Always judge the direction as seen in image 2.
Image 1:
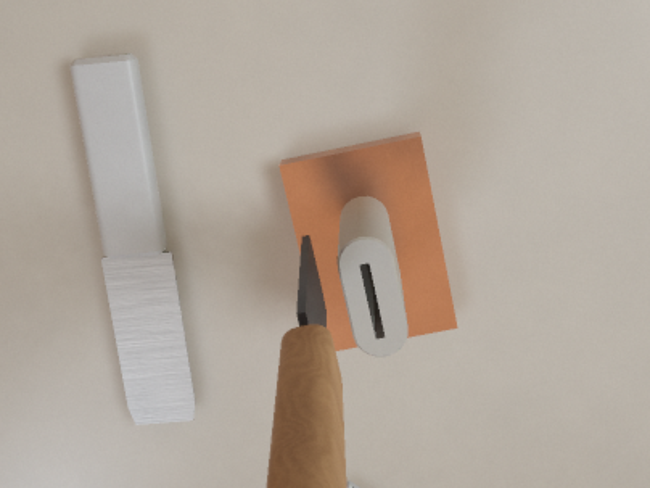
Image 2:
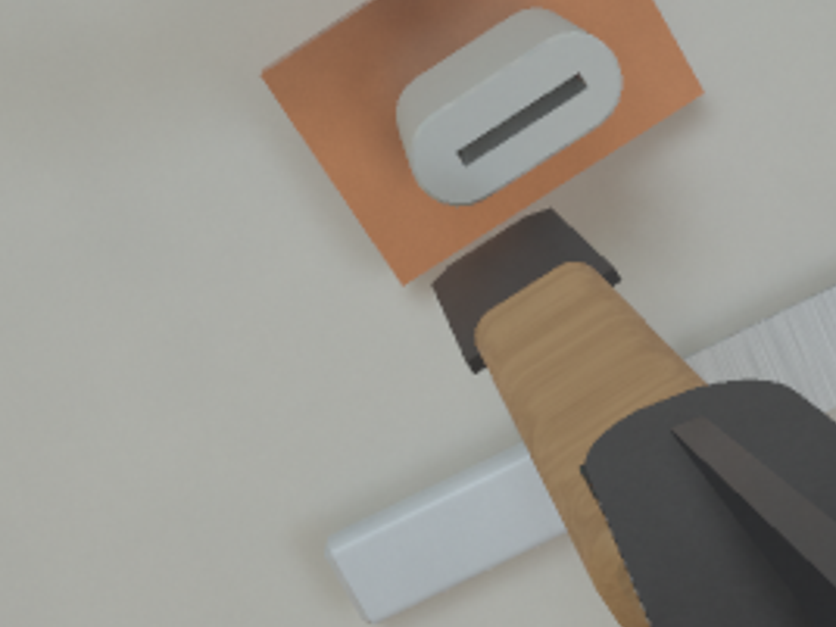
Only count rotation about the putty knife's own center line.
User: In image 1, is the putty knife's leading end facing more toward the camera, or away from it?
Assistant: away
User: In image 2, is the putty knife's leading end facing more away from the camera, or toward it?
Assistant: away
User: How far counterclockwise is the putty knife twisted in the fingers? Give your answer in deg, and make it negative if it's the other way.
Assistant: 12
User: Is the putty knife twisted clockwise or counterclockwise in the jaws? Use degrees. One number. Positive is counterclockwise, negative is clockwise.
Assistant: 12
